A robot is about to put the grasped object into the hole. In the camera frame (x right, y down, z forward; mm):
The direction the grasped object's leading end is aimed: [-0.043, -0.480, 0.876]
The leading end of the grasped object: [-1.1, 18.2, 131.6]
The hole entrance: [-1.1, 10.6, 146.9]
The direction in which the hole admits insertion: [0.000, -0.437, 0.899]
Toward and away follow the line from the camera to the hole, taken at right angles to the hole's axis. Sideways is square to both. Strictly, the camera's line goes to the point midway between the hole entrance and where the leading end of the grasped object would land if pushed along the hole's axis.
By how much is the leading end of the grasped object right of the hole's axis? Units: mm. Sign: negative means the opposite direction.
0.0
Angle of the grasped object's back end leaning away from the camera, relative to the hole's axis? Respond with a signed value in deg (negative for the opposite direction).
3
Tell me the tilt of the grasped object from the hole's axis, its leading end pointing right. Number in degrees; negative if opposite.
-3
